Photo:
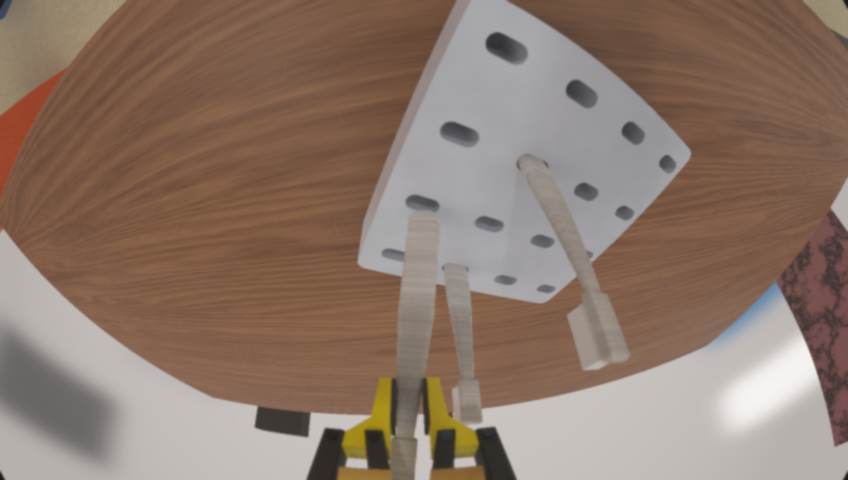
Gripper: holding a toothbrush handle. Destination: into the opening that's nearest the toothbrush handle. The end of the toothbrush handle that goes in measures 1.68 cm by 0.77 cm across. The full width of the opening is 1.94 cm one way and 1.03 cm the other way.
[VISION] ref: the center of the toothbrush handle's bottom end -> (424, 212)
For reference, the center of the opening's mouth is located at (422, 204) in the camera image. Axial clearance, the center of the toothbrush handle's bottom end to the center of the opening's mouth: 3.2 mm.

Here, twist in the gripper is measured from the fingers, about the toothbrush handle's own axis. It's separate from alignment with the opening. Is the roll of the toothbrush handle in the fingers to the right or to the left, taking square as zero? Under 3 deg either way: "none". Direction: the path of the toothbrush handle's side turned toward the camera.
left

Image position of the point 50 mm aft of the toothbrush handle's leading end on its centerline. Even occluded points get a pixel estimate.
(416, 302)

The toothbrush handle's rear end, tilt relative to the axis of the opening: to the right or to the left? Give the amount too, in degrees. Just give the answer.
left, 7 deg

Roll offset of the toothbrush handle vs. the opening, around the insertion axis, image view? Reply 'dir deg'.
ccw 28

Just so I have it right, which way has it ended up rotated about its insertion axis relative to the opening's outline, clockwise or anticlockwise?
Anticlockwise

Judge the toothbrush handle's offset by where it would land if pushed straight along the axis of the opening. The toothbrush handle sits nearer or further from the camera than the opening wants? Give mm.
Further, 3.4 mm.

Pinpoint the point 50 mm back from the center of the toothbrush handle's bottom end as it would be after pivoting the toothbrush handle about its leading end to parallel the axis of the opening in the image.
(429, 290)

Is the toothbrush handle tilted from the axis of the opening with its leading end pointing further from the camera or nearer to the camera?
nearer

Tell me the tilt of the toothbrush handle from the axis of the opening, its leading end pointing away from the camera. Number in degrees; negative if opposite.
-15

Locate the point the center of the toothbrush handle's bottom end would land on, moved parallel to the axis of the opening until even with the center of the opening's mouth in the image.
(424, 208)
